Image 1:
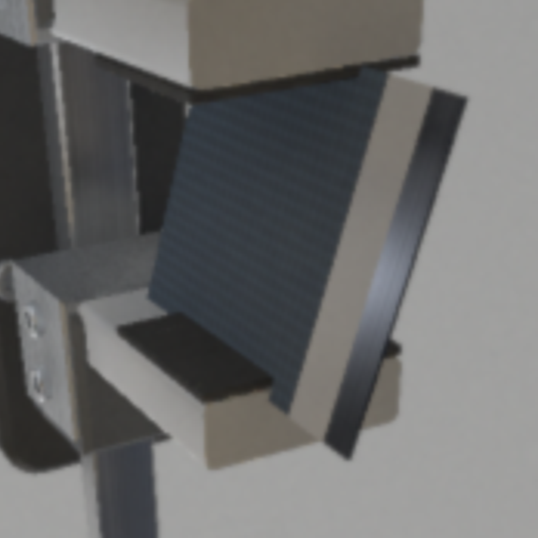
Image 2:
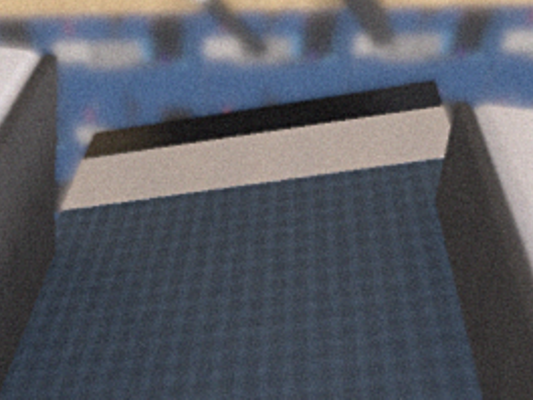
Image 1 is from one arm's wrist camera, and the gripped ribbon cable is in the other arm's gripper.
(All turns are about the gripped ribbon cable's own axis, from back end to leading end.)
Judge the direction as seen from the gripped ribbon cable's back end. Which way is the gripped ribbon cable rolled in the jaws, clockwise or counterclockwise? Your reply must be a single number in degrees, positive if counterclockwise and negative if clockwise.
18
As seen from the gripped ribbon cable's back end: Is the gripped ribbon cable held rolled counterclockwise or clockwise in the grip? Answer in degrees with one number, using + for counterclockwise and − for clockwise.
18
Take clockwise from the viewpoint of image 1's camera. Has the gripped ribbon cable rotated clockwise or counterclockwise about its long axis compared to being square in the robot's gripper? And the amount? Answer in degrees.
clockwise, 18°
